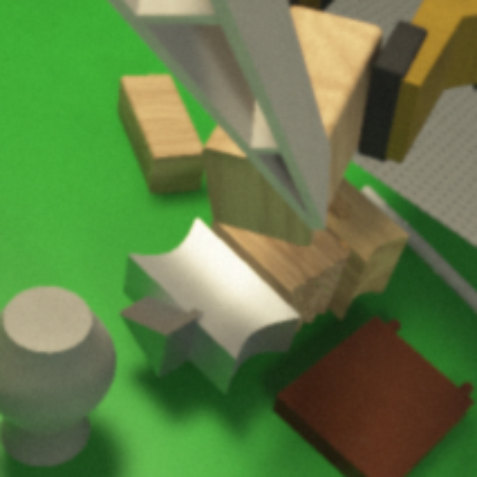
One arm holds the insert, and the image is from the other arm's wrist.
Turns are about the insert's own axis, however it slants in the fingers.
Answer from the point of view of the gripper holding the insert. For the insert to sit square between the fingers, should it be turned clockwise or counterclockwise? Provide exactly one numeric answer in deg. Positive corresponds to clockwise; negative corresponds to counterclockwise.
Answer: -5
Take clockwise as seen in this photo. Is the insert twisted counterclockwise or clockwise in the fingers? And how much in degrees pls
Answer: counterclockwise, 5°
